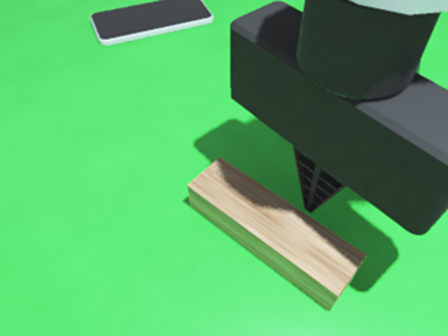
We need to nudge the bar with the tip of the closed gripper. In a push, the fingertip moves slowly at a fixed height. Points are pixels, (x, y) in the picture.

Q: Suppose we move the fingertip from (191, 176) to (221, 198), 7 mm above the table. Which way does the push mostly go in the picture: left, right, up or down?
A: right

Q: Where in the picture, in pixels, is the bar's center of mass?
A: (270, 227)

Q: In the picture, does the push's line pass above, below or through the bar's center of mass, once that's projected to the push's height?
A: Through it

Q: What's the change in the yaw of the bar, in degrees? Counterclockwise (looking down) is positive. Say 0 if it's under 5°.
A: 0
